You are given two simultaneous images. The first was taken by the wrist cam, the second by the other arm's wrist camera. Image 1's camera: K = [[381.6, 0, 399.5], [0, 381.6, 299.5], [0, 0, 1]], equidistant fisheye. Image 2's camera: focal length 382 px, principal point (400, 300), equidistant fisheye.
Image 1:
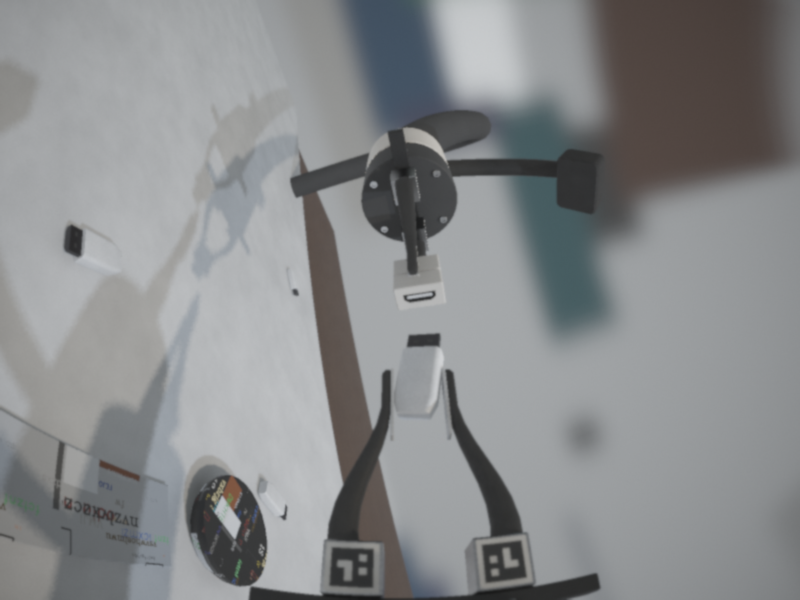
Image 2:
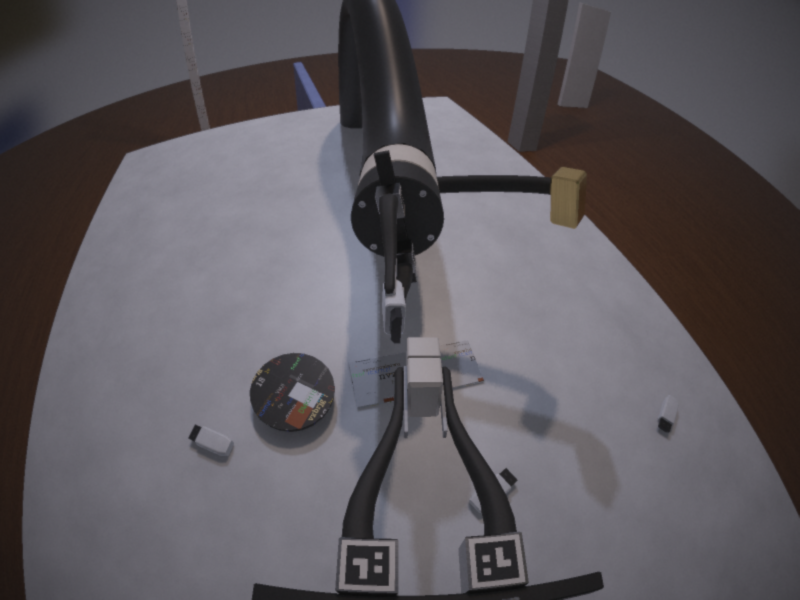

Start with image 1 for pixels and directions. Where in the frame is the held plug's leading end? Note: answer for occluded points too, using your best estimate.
(425, 336)
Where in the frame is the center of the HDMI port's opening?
(419, 297)
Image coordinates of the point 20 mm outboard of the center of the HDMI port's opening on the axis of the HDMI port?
(422, 328)
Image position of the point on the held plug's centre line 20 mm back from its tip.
(419, 375)
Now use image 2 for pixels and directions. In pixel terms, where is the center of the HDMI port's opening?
(421, 355)
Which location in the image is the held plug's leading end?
(396, 330)
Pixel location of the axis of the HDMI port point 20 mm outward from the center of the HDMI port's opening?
(420, 322)
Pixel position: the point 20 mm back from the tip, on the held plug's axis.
(393, 308)
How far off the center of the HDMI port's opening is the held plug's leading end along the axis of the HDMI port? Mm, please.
14 mm
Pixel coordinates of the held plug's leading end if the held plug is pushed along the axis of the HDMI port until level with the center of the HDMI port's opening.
(396, 355)
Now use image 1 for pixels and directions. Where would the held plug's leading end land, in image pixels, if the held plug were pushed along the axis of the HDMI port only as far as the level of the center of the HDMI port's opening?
(423, 314)
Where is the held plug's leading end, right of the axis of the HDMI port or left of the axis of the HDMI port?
right
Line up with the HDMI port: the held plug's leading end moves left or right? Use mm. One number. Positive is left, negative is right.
1
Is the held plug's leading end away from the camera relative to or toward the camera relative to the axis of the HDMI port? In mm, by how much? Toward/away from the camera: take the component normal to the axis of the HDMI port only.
11 mm away
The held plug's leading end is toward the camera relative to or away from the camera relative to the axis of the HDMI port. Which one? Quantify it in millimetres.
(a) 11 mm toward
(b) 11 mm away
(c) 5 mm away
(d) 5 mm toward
b
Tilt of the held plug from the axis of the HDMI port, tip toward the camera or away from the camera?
toward
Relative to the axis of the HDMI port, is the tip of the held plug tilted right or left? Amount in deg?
9.9° right
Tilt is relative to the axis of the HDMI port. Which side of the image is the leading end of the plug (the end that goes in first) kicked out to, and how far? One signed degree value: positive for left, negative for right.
-9.9°
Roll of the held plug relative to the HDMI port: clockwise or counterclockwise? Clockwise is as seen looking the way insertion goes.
counterclockwise
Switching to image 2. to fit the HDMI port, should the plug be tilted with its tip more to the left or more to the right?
left
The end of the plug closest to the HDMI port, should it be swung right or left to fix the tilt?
It should be swung left.
